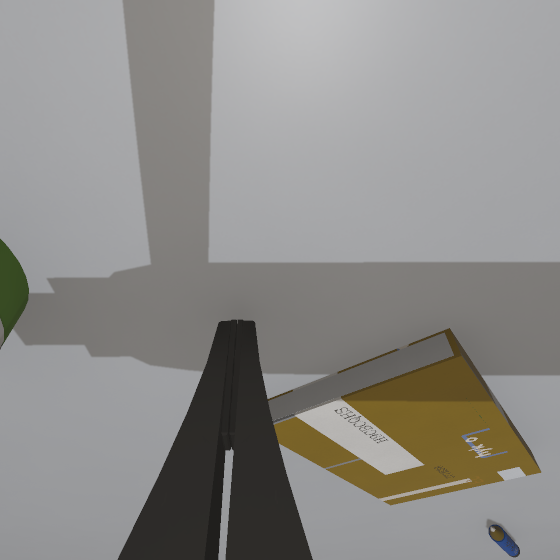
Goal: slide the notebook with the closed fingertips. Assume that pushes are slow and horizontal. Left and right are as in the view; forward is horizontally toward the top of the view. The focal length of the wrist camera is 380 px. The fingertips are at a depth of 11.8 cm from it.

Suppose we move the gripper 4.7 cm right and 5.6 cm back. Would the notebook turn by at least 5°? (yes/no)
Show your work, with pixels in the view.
The push goes from (238, 328) to (361, 411).
In the view, it goes mostly right.
The center of mass is at (411, 441).
The push's line passes through the center of mass.
Pushing right, through the center of mass, slides it with almost no turn.
Answer: no

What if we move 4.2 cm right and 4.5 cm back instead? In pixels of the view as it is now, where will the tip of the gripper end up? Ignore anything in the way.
(354, 399)

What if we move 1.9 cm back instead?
(242, 363)
